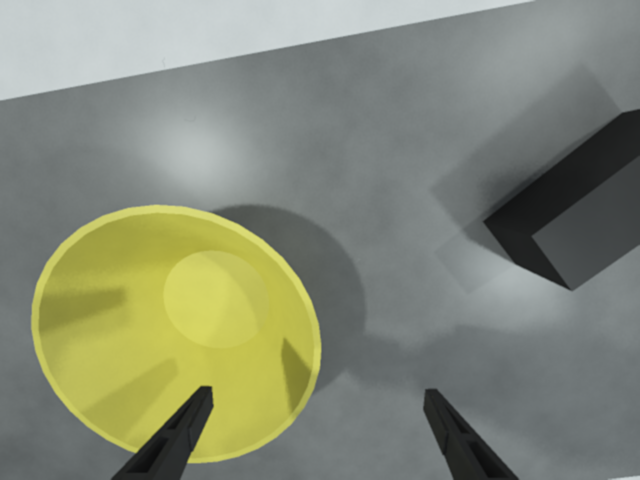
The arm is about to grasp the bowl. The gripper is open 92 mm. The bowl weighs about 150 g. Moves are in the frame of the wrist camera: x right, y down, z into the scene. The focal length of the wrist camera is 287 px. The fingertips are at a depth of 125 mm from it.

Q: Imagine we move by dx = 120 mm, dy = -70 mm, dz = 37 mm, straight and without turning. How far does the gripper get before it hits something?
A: About 108 mm

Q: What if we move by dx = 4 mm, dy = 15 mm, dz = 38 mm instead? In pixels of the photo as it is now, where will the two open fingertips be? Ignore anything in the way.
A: [245, 385] and [407, 388]

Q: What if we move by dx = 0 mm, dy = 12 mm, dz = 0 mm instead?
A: [213, 423] and [423, 426]

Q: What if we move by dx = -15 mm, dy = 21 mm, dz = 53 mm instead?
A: [221, 383] and [369, 386]

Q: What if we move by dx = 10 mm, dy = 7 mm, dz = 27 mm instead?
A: [251, 382] and [425, 384]
